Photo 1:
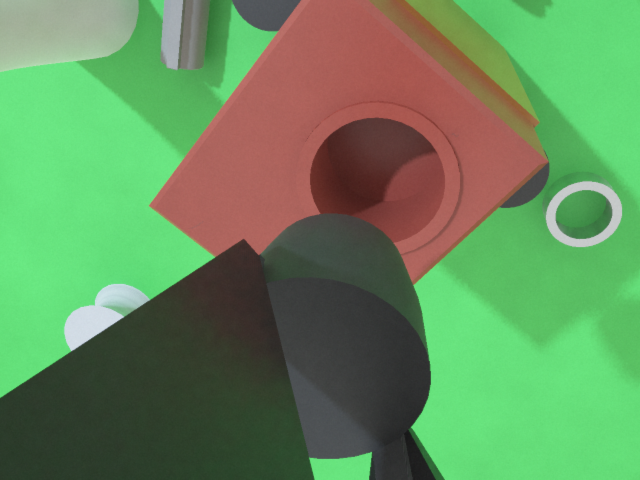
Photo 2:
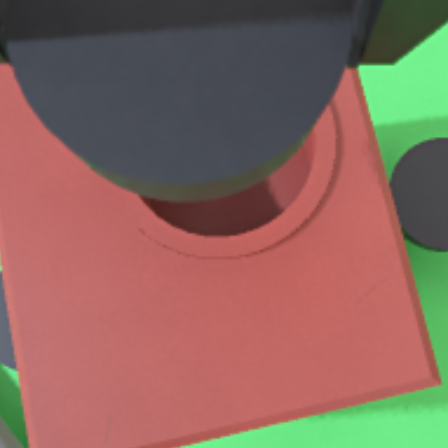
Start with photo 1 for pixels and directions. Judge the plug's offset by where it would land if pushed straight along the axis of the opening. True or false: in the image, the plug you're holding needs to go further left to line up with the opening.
False

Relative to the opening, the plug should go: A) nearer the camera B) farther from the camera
A

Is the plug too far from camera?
Yes

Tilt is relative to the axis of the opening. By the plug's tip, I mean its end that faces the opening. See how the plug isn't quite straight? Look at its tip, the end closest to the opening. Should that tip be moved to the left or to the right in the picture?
Right

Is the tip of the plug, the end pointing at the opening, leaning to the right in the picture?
No
